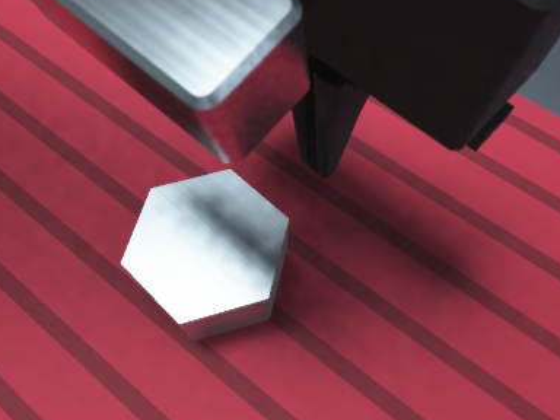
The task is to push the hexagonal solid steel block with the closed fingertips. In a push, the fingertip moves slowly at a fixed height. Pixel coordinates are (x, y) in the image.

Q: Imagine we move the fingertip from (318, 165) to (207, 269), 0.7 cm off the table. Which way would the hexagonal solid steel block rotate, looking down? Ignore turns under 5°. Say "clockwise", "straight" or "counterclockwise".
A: straight
